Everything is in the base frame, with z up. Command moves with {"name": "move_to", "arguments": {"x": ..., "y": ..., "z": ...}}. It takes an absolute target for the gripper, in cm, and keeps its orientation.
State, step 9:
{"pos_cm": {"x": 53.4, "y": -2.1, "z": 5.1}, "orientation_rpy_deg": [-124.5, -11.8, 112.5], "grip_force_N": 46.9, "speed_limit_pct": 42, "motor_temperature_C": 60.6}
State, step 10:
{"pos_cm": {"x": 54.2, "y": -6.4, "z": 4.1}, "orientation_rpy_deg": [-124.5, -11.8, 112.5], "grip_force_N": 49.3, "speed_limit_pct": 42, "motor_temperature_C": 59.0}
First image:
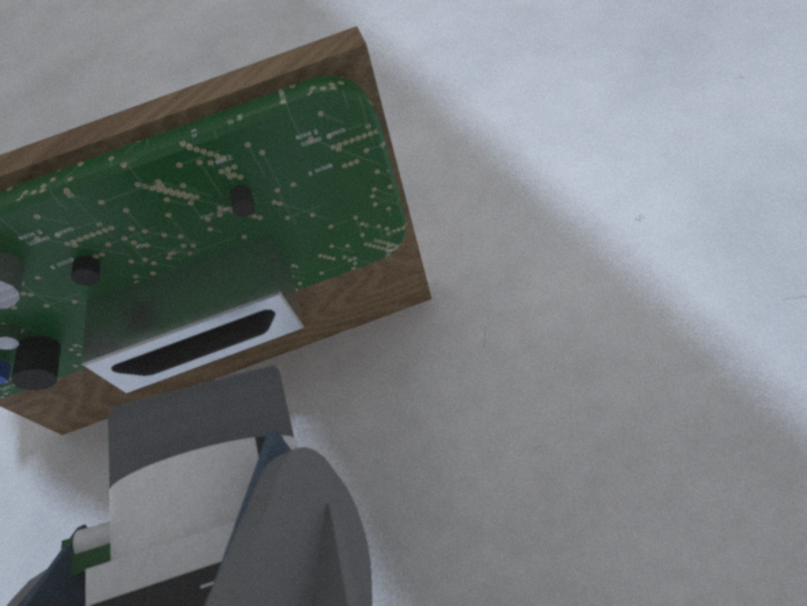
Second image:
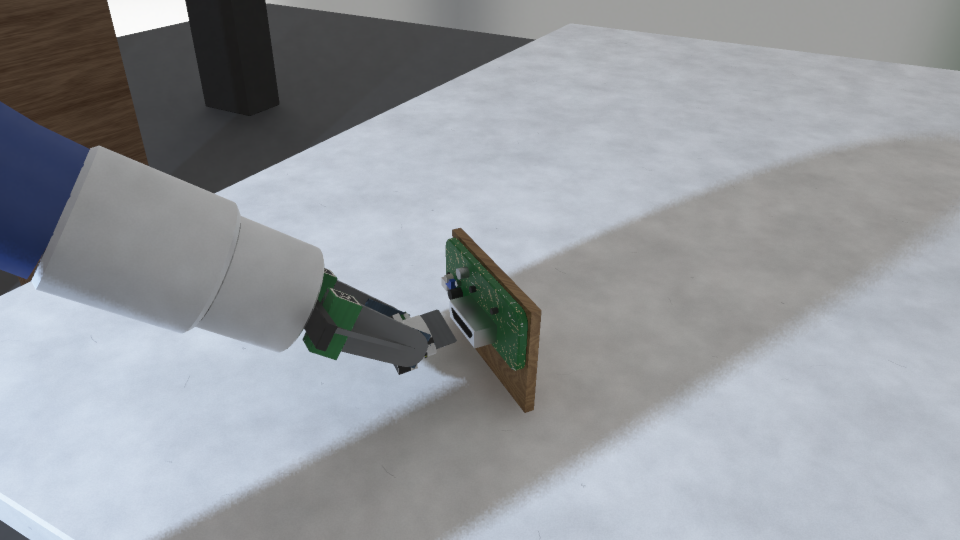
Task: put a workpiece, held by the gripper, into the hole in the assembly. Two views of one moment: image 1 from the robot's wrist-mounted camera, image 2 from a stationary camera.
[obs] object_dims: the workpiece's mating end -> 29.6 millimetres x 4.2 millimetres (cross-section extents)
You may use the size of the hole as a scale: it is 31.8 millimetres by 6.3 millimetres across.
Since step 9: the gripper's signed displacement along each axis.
{"x": 0.8, "y": -4.3, "z": -1.0}
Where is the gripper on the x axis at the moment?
54.2
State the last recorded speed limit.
42%
